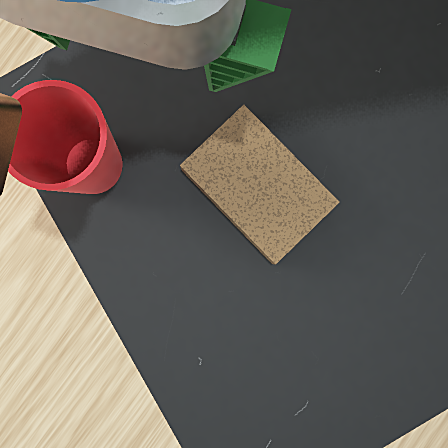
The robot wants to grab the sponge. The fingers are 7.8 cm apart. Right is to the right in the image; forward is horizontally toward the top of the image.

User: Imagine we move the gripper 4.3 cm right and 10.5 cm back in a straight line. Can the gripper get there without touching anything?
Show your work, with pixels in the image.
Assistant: Path of the gripper's tip: (141, 57) to (223, 256)
Height above the table: 11.8 cm to 11.8 cm
Nothing is in the way.
Answer: Yes
